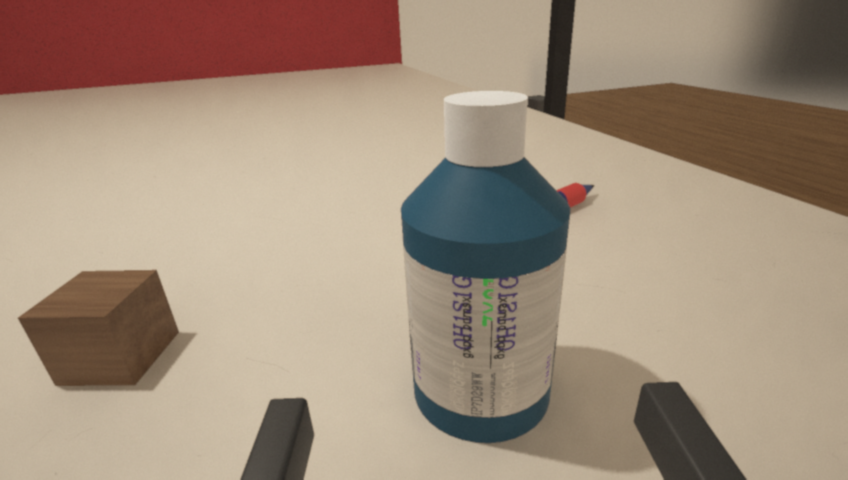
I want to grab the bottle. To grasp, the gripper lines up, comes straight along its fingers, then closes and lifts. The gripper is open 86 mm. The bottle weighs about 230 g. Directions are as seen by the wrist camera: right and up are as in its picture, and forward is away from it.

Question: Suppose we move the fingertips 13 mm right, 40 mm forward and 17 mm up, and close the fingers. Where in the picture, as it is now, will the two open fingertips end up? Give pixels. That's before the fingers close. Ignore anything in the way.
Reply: (377, 323) and (621, 312)

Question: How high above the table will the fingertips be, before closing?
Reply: 60 mm

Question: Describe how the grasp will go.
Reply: It slips out as the fingers close.

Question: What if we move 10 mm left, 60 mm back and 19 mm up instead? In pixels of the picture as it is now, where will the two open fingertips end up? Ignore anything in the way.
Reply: (126, 452) and (776, 424)
